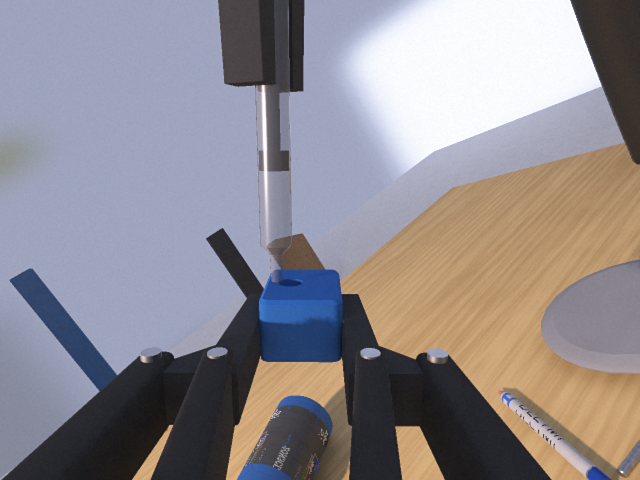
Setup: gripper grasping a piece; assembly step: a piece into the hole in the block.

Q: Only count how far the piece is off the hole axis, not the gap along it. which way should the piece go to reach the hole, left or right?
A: right
